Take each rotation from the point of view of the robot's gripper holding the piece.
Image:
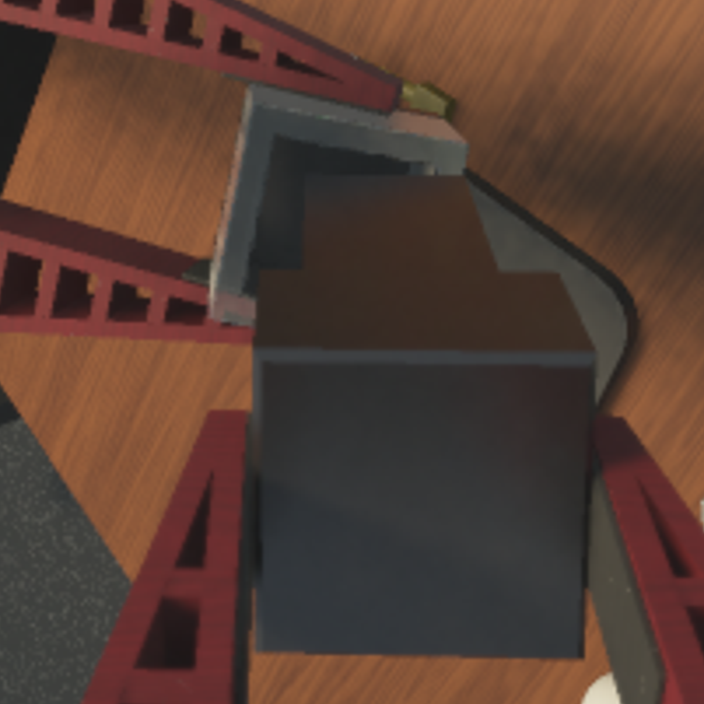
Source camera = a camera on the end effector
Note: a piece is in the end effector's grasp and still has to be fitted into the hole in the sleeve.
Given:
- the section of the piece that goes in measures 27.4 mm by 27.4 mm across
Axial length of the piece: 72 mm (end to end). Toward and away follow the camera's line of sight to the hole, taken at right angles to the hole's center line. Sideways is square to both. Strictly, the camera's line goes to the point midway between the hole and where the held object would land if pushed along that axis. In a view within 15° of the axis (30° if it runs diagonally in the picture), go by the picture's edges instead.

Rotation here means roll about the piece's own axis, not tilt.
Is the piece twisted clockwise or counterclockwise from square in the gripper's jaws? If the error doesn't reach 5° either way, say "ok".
ok
